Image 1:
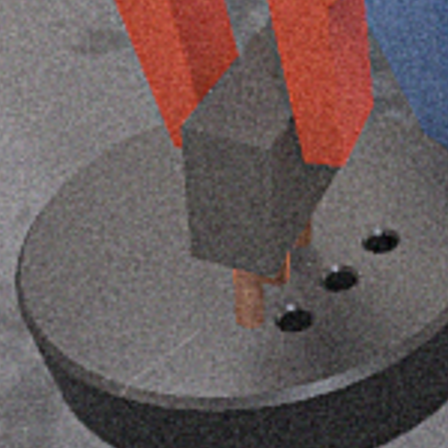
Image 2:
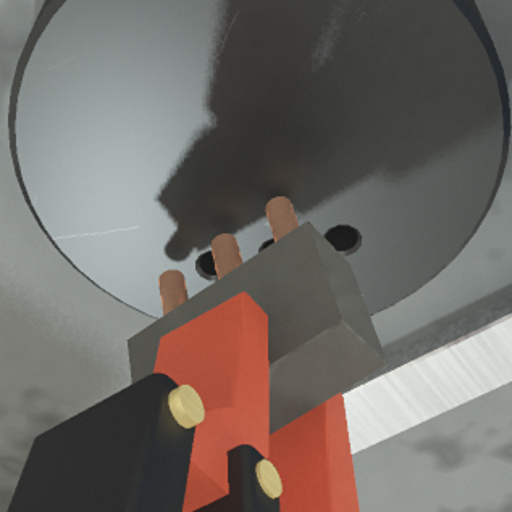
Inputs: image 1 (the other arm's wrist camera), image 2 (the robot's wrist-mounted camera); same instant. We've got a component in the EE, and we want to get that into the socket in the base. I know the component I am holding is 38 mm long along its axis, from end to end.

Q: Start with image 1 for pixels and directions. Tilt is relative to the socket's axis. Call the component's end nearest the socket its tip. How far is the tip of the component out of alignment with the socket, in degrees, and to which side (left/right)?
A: 11 degrees, left
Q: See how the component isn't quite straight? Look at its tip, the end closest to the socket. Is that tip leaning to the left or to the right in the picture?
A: Left
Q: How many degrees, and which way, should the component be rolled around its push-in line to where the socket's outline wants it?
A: 22° clockwise.
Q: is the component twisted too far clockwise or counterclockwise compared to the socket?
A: counterclockwise
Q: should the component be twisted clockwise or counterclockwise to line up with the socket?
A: clockwise
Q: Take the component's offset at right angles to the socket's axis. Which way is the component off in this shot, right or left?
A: It's off to the left.
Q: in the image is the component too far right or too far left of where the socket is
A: too far left
